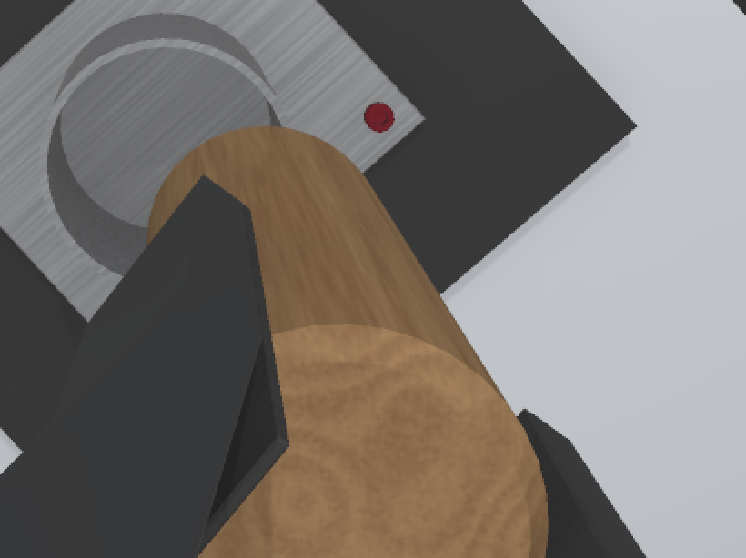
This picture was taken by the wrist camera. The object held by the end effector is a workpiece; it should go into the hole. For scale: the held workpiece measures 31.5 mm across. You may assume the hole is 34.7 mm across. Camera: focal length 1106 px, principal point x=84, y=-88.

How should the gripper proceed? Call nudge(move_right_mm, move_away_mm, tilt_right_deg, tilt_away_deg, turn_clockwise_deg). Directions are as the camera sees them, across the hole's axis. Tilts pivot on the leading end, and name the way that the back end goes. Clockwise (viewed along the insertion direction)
nudge(-11.3, -8.9, 1, -1, 0)
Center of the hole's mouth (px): x=167, y=167
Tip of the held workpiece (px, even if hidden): x=264, y=237
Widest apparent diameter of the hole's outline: 242 px
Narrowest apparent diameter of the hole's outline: 236 px
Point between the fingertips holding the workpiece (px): x=324, y=383
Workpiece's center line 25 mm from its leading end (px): x=286, y=317
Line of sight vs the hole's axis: 16 degrees
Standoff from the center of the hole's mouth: 10.0 mm
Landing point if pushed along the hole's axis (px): x=257, y=213
